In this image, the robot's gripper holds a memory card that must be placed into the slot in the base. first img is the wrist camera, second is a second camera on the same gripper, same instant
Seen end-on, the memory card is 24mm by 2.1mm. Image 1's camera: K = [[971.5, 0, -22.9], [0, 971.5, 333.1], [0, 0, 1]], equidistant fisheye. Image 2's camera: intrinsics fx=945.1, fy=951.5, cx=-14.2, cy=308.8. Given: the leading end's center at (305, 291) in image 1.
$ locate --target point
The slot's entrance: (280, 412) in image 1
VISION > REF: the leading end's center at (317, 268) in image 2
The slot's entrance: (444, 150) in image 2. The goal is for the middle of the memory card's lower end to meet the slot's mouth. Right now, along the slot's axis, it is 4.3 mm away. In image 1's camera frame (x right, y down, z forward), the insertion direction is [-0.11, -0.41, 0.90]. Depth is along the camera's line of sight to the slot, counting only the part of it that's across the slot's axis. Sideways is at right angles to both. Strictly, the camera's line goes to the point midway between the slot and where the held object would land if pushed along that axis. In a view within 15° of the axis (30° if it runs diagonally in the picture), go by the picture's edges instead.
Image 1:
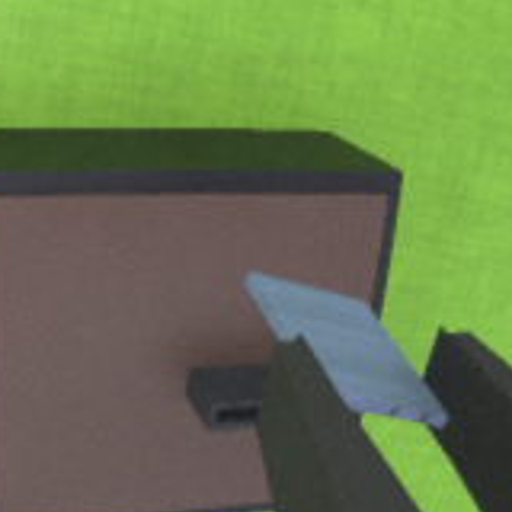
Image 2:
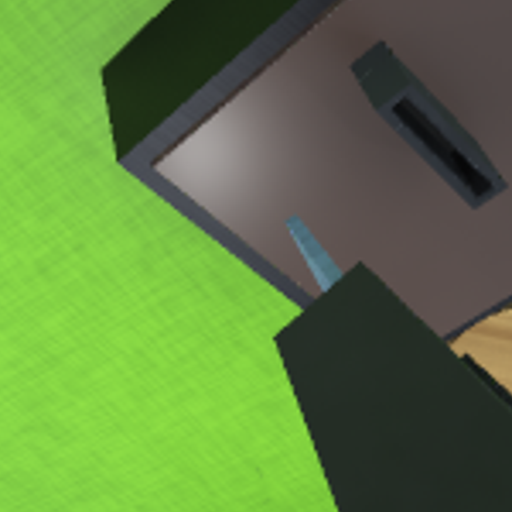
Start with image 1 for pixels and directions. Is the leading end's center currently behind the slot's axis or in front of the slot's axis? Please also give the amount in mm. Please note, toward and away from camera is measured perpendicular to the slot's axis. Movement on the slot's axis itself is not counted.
18.6 mm in front
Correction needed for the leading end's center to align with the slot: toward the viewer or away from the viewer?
away
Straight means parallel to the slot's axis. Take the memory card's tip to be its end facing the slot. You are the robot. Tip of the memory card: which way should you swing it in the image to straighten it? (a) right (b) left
b
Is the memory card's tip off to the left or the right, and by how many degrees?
The right, 7°
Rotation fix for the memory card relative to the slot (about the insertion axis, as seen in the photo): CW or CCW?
CCW
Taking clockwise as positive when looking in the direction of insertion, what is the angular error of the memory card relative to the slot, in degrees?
16°
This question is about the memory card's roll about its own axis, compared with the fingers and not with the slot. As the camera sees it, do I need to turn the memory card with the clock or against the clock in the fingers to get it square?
against
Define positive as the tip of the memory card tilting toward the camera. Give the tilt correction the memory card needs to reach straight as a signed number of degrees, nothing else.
-7
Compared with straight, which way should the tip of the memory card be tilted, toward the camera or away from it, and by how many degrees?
Away from the camera, 7°
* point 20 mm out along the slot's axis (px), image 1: (325, 470)
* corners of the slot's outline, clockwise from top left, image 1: (219, 410), (341, 401), (338, 413), (217, 423)
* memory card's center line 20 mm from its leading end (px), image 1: (354, 361)
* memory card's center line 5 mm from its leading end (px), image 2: (330, 284)
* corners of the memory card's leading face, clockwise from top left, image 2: (283, 220), (295, 213), (349, 312), (338, 318)
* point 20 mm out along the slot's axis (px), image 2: (495, 230)
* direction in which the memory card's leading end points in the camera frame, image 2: [-0.11, -0.57, 0.82]
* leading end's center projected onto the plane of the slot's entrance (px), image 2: (311, 251)
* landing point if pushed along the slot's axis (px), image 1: (295, 281)
